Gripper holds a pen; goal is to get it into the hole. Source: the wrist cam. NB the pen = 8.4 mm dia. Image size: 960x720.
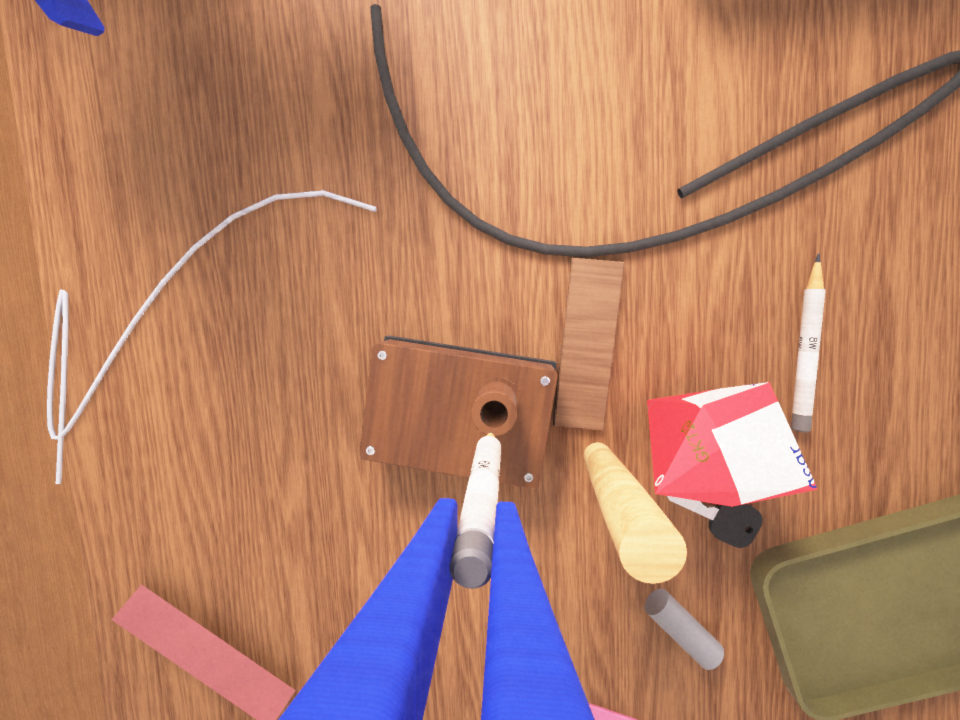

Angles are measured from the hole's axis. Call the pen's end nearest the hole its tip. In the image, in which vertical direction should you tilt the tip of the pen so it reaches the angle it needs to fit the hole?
Down
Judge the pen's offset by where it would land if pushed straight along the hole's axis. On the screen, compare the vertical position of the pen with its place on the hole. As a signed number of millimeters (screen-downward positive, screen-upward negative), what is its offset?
+4.5 mm
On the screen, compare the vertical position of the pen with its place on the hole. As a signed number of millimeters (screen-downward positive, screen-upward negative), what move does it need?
-4.5 mm
